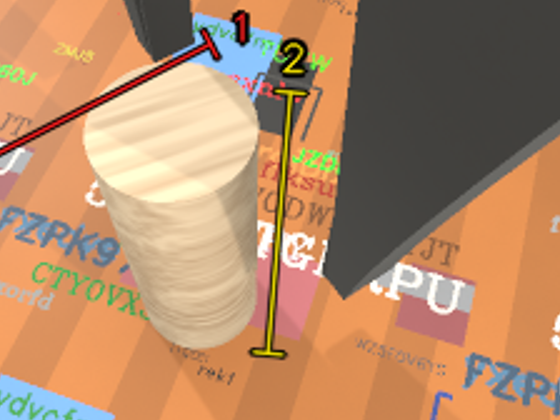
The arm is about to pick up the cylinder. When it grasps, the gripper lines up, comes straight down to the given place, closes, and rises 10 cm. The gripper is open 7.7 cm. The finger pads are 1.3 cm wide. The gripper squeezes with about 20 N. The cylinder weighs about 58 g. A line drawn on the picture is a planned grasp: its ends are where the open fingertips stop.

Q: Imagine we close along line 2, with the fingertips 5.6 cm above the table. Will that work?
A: No
